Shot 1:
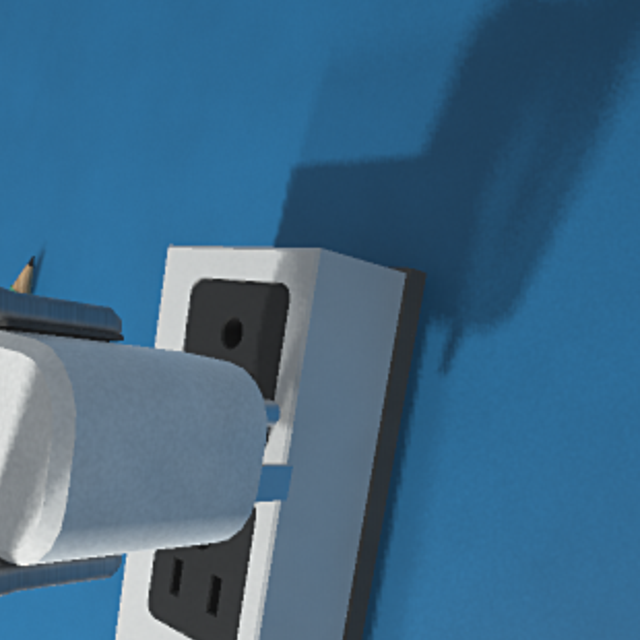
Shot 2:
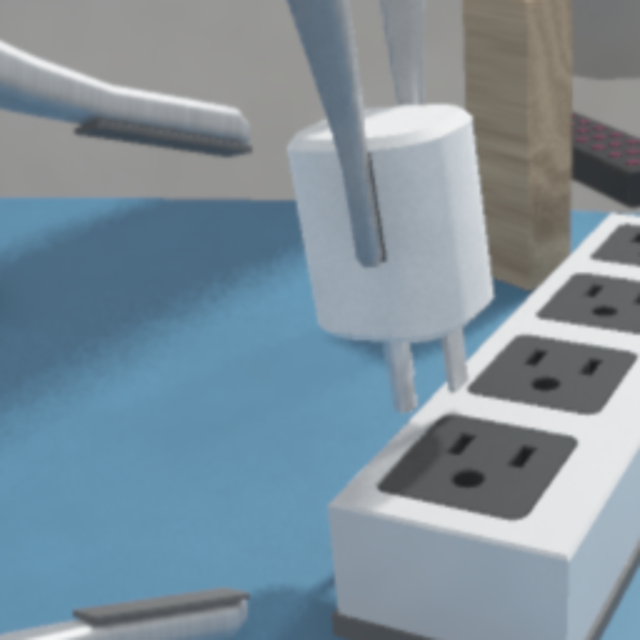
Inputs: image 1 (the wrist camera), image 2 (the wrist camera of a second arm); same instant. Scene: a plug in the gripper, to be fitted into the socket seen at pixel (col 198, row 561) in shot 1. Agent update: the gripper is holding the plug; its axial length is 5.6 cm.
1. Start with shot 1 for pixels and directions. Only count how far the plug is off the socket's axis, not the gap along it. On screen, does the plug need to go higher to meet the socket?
No
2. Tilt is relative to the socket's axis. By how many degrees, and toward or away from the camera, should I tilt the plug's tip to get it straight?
6 degrees, toward the camera.
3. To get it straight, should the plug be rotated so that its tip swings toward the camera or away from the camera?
Toward the camera
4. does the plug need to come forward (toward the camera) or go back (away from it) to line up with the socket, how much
back, 25 mm
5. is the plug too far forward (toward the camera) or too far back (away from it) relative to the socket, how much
too far forward, 25 mm
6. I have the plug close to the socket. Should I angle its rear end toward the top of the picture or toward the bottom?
Top
